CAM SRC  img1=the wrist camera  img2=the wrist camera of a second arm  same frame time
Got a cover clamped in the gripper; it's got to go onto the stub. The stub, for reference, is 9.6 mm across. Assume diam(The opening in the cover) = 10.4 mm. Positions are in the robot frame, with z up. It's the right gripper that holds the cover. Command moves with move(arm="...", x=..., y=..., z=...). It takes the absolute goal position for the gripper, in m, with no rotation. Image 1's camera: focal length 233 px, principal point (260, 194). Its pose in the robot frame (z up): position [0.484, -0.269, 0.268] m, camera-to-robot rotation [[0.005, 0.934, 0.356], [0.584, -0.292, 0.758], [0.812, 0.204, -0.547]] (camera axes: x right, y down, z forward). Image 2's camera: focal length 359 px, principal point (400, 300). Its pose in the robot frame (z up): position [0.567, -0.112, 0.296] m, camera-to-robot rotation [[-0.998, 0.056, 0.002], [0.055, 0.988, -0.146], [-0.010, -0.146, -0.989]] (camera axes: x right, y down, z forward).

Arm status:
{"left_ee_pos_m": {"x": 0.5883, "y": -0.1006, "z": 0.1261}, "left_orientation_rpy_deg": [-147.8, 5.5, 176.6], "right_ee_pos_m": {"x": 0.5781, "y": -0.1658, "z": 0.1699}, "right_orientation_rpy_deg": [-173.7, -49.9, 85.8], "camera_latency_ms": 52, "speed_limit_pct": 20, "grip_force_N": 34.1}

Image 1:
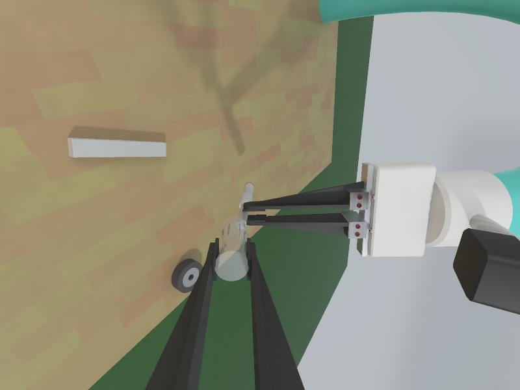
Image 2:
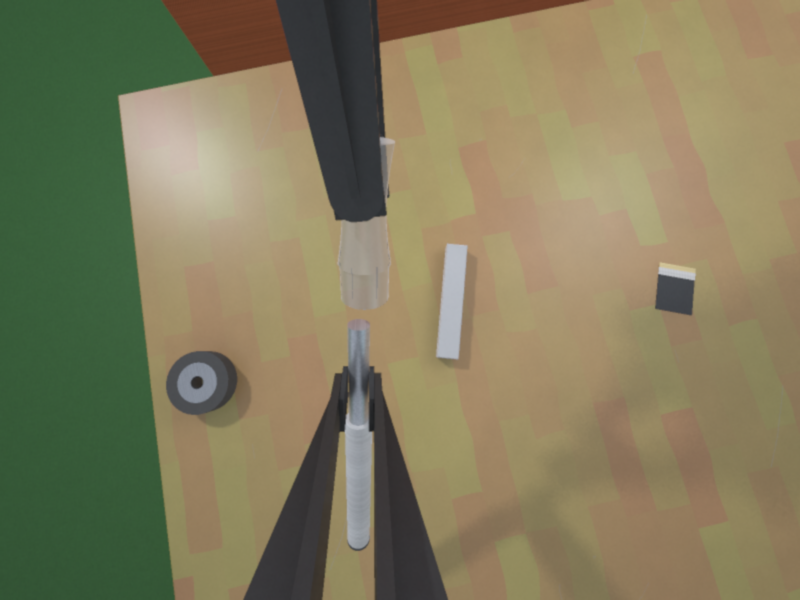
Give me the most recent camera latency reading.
52 ms
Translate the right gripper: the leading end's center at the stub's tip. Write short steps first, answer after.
Now at {"x": 0.5781, "y": -0.1658, "z": 0.1699}
Move by {"x": 0.0033, "y": 0.0113, "z": -0.0020}
x: 0.5781 + 0.0033 = 0.5814
y: -0.1658 + 0.0113 = -0.1545
z: 0.1699 - 0.0020 = 0.1679
=> move(arm="right", x=0.5814, y=-0.1545, z=0.1679)
